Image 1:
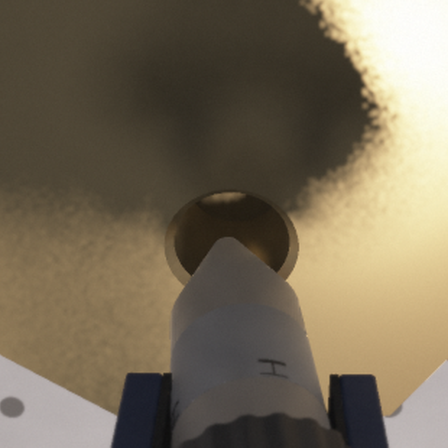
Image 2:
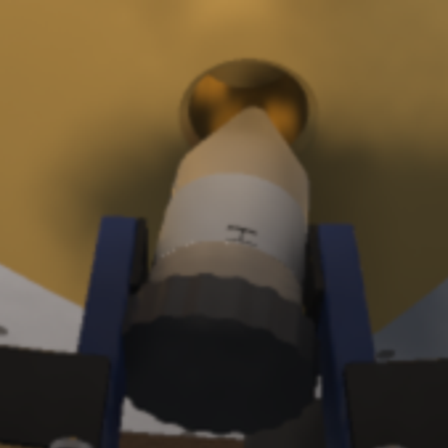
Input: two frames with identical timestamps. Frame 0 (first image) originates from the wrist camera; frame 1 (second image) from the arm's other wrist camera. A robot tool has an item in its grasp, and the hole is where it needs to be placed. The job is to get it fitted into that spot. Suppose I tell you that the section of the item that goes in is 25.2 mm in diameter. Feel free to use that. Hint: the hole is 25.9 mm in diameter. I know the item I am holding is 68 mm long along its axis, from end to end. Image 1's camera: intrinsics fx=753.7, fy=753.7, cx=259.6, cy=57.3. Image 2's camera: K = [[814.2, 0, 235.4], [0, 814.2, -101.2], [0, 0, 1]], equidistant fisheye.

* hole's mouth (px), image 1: (231,248)
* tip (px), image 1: (226,248)
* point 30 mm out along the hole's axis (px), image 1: (226,344)
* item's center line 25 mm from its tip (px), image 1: (237,327)
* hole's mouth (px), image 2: (248,117)
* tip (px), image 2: (253,119)
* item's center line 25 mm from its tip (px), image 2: (241,196)
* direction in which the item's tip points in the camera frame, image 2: [0.11, -0.34, 0.93]
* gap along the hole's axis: 1 mm
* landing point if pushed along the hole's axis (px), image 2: (253,118)
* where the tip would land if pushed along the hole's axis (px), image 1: (227,247)
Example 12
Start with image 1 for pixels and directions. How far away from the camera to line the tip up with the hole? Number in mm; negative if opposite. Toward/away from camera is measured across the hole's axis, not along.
0
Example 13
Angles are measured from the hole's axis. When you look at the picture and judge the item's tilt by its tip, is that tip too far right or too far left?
The tip is too far left.
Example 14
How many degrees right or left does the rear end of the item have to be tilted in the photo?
7° left.
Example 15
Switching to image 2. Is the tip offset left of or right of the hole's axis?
right
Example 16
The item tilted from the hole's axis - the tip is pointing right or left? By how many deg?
7 degrees right
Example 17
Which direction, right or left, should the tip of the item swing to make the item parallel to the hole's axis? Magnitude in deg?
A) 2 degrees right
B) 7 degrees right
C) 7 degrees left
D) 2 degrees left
C
